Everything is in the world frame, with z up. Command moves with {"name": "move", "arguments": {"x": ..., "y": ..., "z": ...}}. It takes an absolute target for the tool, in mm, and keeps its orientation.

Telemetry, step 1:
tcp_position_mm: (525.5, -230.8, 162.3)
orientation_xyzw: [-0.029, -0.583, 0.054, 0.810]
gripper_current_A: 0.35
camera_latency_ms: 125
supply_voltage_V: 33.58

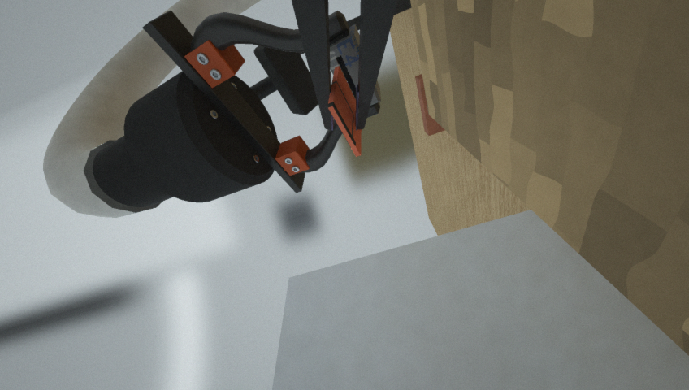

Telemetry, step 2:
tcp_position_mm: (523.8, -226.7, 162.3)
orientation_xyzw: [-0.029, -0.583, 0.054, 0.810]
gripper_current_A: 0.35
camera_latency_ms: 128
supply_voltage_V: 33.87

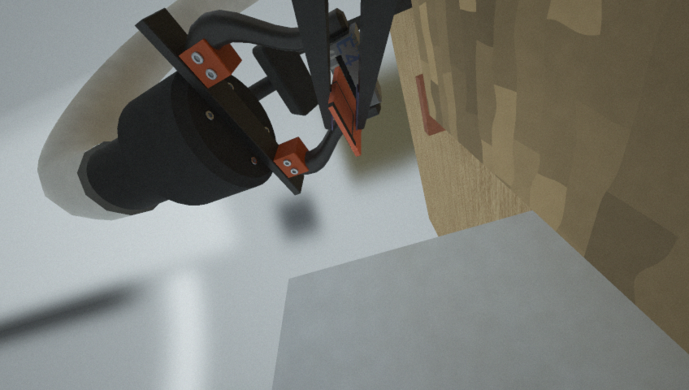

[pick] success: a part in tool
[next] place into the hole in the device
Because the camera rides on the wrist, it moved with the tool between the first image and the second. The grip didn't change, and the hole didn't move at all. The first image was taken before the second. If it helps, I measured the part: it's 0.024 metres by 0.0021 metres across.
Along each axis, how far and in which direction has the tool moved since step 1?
(-1.7, 4.1, 0.0)

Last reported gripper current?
0.35 A

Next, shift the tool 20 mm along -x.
{"name": "move", "arguments": {"x": 503.8, "y": -226.7, "z": 162.3}}
